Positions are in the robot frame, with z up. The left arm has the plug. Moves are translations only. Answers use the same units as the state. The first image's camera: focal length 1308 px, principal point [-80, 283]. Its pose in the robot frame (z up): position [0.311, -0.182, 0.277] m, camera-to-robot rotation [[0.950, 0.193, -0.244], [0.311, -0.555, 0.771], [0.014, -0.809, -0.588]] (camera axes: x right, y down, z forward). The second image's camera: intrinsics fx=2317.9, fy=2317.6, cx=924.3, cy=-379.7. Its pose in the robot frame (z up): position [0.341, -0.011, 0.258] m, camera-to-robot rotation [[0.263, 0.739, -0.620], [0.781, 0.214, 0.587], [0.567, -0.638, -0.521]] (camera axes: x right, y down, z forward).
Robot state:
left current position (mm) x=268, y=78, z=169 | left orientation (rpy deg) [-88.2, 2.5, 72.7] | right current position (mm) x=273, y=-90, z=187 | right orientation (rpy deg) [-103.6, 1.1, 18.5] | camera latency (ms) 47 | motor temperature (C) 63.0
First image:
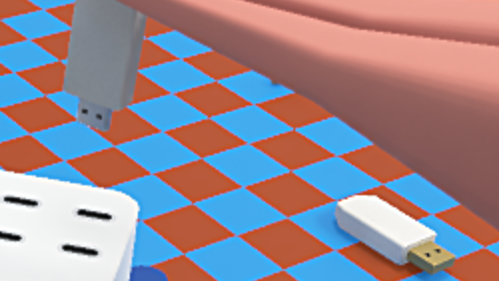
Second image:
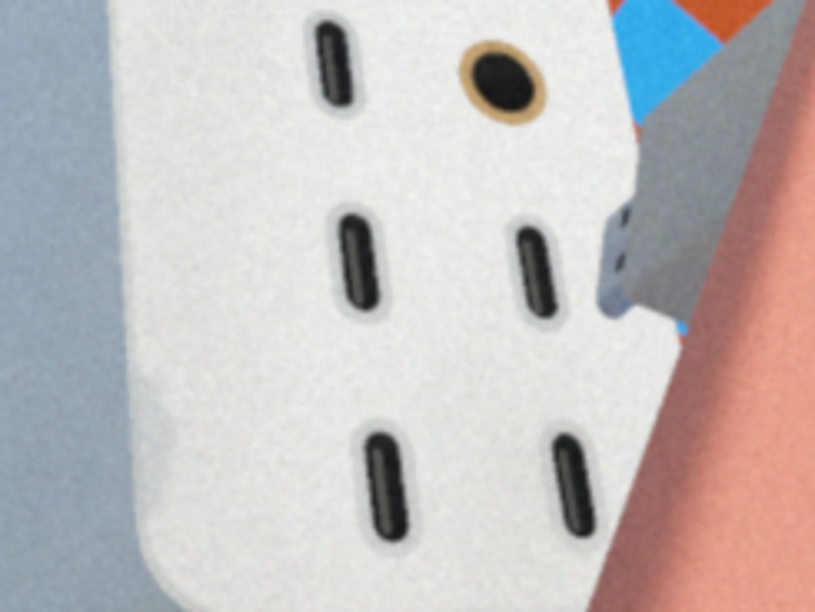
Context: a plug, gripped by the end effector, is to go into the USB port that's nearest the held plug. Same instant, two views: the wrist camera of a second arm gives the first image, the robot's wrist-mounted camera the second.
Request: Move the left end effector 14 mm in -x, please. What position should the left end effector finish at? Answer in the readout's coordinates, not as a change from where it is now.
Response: x=254, y=78, z=169
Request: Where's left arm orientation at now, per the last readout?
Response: [-88.2, 2.5, 72.7]
